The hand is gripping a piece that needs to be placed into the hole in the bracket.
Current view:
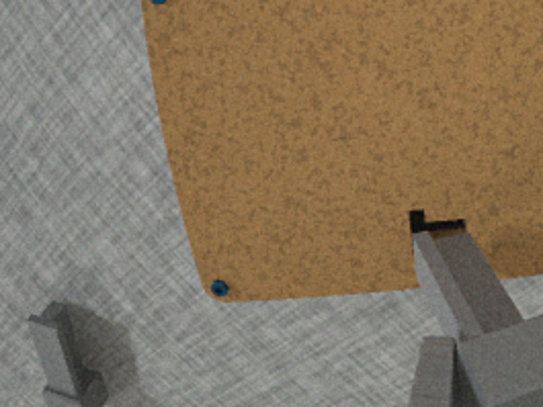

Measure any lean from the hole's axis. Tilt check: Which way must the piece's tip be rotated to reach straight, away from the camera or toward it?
The tip must be rotated 14° away from the camera.
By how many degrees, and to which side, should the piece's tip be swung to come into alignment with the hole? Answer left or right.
14 degrees, right
